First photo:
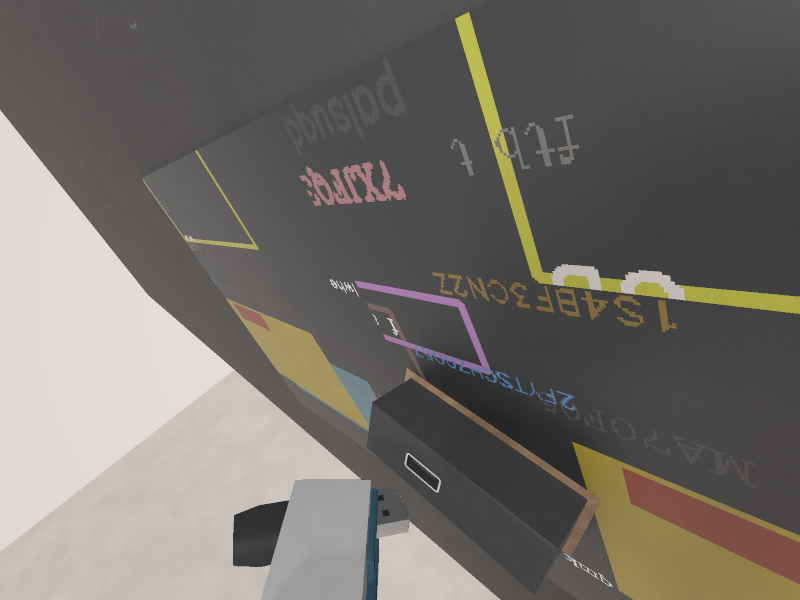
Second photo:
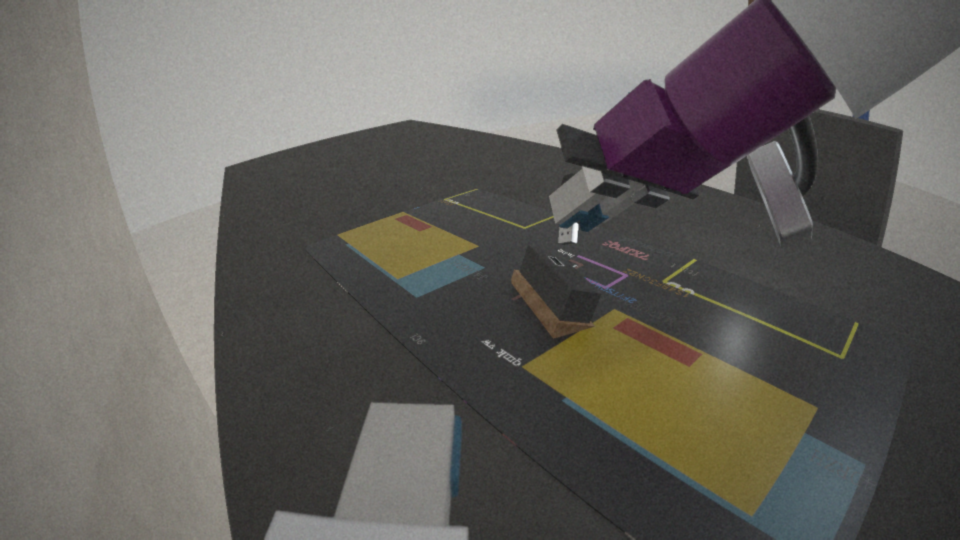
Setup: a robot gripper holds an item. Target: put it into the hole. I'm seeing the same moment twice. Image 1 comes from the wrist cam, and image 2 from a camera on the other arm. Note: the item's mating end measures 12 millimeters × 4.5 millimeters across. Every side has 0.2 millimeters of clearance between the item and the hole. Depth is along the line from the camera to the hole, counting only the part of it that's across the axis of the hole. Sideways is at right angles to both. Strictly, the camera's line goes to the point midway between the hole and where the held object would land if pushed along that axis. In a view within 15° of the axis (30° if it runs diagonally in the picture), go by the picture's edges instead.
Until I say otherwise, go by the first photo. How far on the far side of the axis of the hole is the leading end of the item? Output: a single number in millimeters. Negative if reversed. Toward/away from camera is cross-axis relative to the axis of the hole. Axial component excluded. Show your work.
The first photo: tip at (402, 508), hole at (422, 472)
The second photo: tip at (567, 243), hole at (556, 261)
Let g be the gap along the axis, d the offset away from the first photo's camera, and s the offset downward in the first photo
s ≈ 3.6 mm
In the first photo it looks 10.2 mm out along the axis: 0.83 g + 0.56 d - 0.01 s = 10.2
In the second photo it looks 2.9 mm across the axis (right is positive): -0.99 d + 0.17 s = 2.9
Solving: g = 13.9 mm, d = -2.3 mm
Answer: -2.3
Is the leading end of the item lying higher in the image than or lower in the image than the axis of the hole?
lower
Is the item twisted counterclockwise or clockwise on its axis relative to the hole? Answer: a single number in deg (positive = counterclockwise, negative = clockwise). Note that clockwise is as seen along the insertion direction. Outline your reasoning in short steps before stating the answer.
Across its tip, its midline runs from (395, 492) to (409, 525)
Matched to the hole, that would run from (396, 489) to (408, 528)
So it's rolled about 10° counterclockwise
Answer: 10
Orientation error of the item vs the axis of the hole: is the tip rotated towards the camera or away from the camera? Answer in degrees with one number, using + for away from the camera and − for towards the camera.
-11
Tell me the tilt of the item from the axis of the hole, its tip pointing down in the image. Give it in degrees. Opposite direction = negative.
28
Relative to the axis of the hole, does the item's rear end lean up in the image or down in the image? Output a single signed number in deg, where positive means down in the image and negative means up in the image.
-28
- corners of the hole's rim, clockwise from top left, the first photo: (408, 454), (439, 480), (436, 491), (406, 465)
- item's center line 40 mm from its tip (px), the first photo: (248, 536)
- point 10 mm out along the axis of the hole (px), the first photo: (400, 491)
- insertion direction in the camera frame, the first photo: [0.68, -0.27, 0.68]
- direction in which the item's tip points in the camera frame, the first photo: [0.95, -0.01, 0.32]
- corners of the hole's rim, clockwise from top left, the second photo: (548, 256), (555, 257), (563, 265), (556, 264)
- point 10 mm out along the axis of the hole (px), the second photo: (561, 246)
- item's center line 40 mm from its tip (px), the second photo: (571, 181)
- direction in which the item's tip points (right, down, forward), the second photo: [-0.11, 0.99, -0.13]
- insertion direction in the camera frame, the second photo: [-0.26, 0.89, 0.36]
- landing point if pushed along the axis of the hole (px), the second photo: (560, 264)
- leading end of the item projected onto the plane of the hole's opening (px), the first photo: (433, 479)
